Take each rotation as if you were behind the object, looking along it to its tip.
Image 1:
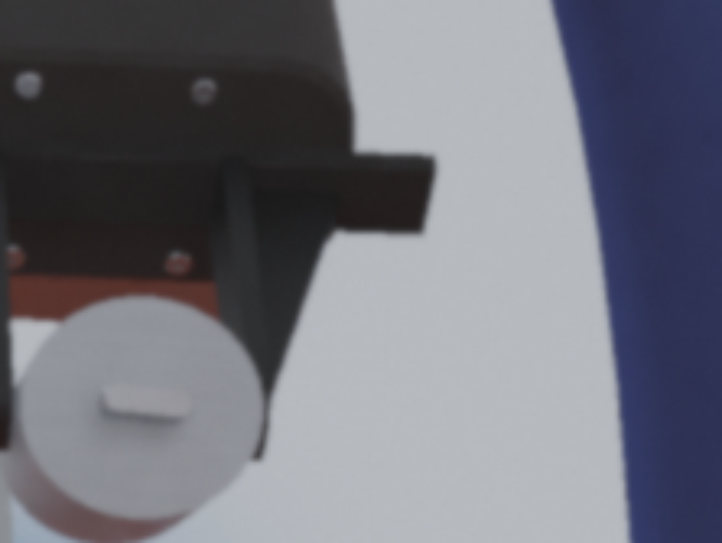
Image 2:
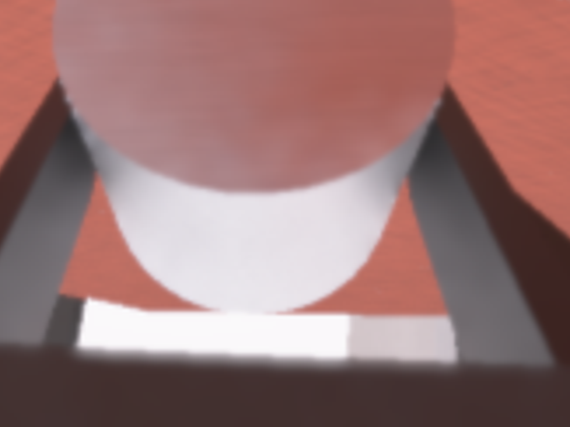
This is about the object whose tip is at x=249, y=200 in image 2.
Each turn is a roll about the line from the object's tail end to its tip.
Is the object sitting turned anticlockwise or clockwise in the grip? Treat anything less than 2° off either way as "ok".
anticlockwise
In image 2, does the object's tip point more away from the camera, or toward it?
away
